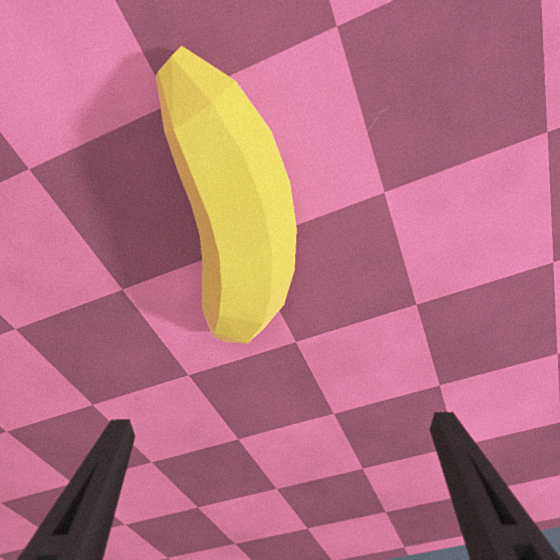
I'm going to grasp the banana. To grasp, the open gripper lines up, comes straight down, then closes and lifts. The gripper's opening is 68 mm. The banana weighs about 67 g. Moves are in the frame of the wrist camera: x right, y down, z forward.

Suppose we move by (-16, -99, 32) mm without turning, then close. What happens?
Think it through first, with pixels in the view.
Open fingertips: (115, 63) and (340, 58)
Their height above the table: 9 mm
Way in: clear.
The fingers overlap it by 8 mm from their tips.
They meet a corner or a slope.
That's too steep for friction to hold.
Answer: It slips out as the fingers close.

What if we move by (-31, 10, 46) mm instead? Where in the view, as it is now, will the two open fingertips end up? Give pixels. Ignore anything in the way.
(88, 407) and (290, 403)

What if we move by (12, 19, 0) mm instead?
(183, 510) and (482, 503)
